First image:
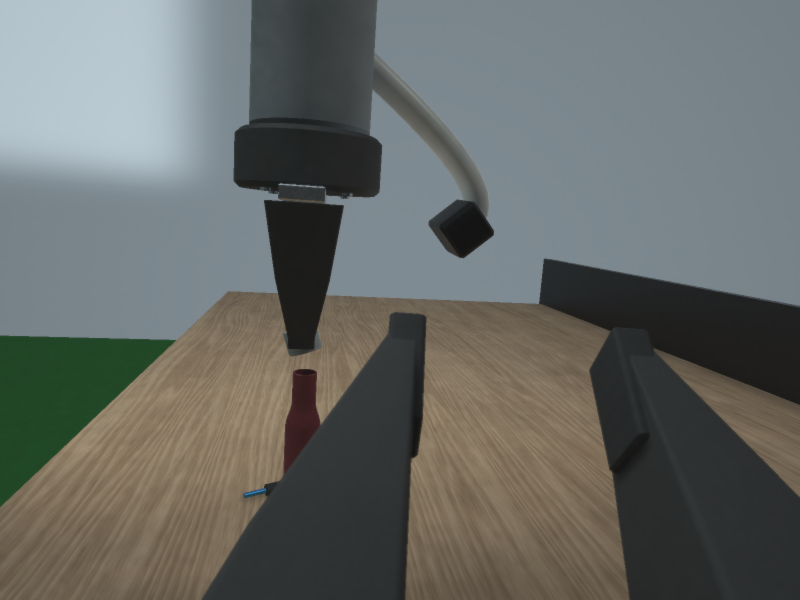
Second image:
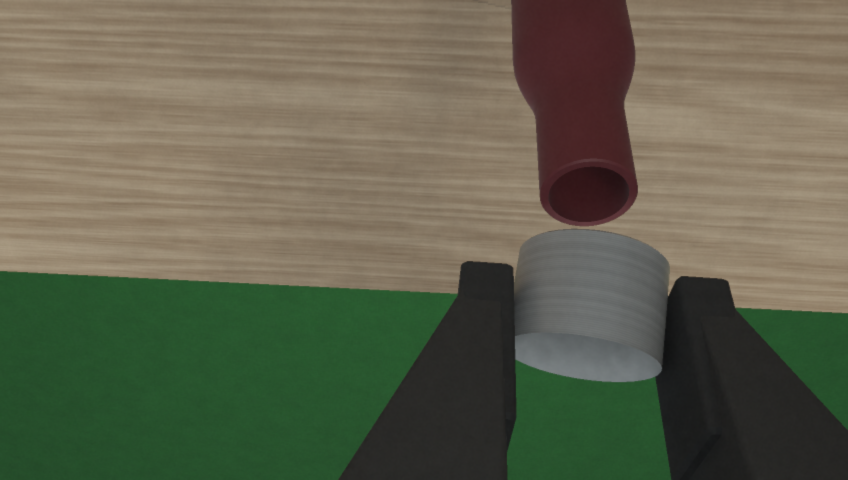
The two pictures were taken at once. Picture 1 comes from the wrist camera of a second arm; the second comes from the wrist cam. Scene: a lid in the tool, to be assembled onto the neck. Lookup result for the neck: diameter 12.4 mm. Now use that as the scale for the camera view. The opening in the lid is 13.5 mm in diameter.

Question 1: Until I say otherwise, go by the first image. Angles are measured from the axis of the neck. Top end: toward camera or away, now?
away
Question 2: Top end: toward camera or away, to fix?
toward
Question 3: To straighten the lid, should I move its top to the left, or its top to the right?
Top to the right
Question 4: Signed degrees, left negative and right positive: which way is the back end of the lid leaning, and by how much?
-17°
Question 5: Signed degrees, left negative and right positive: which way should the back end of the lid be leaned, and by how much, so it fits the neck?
+17°
